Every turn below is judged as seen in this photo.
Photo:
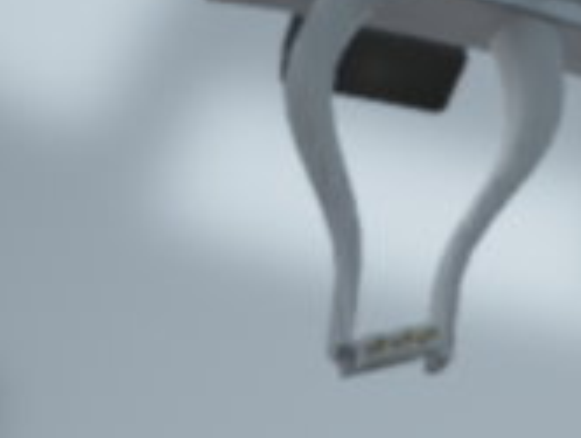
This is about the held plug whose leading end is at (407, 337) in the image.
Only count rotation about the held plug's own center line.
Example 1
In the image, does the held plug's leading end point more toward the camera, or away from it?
toward
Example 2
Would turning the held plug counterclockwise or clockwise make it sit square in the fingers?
clockwise
